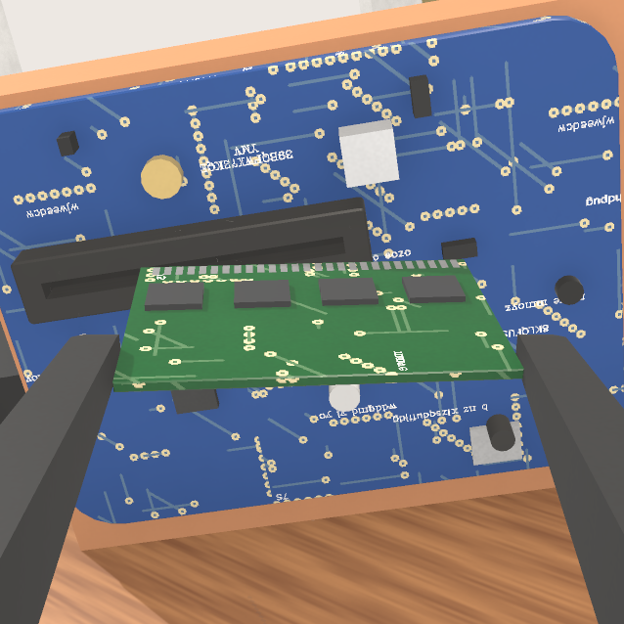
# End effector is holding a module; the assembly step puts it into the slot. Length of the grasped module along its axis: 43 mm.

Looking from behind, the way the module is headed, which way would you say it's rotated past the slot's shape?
Clockwise.
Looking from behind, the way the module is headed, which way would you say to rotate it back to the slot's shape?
Counterclockwise.
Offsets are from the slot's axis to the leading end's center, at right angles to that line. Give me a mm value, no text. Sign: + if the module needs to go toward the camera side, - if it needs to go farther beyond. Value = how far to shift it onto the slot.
-10
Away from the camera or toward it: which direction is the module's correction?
Away from the camera.
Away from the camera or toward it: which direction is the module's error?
Toward the camera.
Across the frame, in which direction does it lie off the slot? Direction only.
right
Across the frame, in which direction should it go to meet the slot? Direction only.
left
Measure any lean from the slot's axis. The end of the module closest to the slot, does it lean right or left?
It leans left.
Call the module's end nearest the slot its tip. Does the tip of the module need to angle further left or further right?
Further right
